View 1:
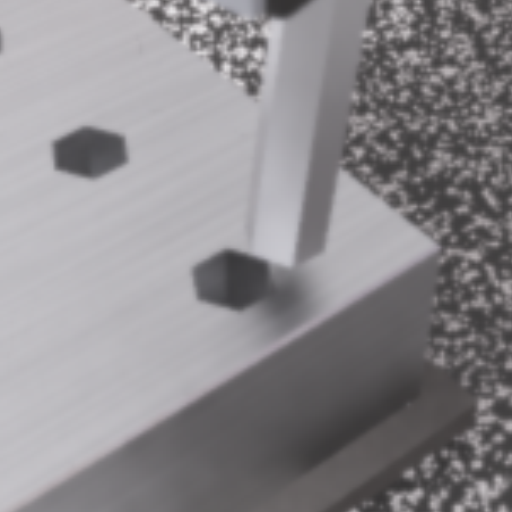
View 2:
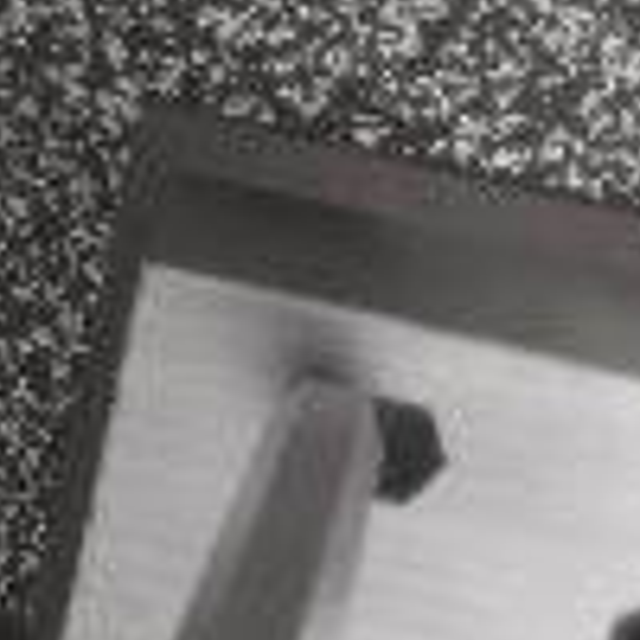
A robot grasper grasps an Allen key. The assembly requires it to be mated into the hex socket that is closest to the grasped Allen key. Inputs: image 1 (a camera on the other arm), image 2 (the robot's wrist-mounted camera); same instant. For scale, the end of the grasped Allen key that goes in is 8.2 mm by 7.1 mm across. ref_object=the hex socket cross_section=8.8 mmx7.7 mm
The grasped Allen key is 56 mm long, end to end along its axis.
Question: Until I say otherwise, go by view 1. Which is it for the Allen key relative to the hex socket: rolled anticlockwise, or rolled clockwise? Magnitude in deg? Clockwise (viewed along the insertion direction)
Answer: 1 degree clockwise
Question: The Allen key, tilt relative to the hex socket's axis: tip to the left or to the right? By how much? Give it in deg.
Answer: 5 degrees left
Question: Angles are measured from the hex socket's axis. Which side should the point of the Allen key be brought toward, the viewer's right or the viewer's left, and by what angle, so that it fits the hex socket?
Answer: The viewer's right, 5°
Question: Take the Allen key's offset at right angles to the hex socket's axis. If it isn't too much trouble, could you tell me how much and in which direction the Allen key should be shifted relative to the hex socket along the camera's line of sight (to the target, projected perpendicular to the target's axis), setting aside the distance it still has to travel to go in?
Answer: 2 mm toward the camera
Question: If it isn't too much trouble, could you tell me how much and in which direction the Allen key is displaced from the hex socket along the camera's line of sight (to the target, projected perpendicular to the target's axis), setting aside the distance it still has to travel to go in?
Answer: 2 mm away from the camera
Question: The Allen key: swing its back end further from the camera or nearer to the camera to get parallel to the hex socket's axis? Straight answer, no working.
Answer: nearer
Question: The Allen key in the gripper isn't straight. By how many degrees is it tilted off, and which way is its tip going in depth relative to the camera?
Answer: 4°, tip toward the camera
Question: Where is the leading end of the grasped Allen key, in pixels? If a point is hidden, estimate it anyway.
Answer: (283, 243)
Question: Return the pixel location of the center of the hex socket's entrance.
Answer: (233, 279)
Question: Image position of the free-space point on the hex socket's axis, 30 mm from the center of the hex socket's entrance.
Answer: (232, 17)
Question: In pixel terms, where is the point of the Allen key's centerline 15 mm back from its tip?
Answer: (303, 113)
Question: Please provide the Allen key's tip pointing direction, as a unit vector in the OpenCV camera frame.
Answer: [-0.15, 0.71, 0.69]
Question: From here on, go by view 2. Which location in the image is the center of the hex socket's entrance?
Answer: (386, 450)
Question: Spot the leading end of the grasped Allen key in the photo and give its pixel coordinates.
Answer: (326, 432)
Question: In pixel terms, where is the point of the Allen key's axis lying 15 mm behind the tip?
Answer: (291, 541)
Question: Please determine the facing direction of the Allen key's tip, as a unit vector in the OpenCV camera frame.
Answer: [0.14, -0.13, 0.98]
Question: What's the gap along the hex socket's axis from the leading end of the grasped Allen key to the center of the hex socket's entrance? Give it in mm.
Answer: 3 mm
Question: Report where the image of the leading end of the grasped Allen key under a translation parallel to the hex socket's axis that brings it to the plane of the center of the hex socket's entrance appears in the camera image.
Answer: (327, 410)
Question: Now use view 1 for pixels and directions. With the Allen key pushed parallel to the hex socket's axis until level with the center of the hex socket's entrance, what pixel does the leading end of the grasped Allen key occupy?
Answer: (282, 268)
